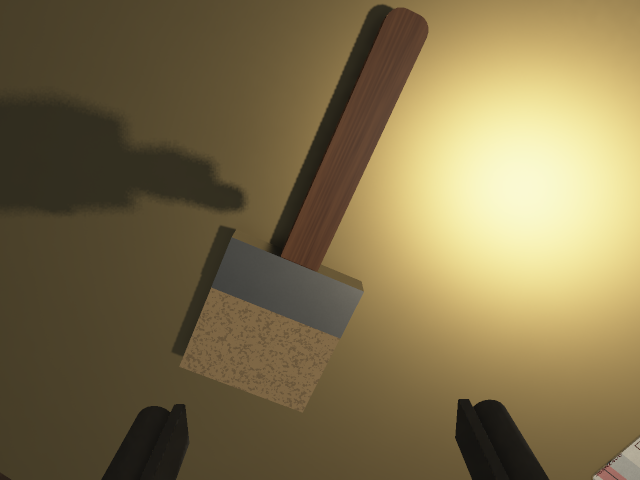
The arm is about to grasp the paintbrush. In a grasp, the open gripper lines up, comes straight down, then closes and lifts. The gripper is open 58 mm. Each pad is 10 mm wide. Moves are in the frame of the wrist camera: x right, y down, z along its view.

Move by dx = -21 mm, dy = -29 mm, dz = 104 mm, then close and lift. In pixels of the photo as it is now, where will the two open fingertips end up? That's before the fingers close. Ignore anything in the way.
[205, 263] and [339, 261]

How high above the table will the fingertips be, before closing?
19 mm

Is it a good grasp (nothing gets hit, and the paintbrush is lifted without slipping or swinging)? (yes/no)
no

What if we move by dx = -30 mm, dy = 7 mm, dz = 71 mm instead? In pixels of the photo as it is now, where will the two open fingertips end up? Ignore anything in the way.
[158, 367] and [317, 364]

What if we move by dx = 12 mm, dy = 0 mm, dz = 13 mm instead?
[252, 402] and [490, 397]

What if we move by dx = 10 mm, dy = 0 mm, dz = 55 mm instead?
[265, 359] and [440, 356]
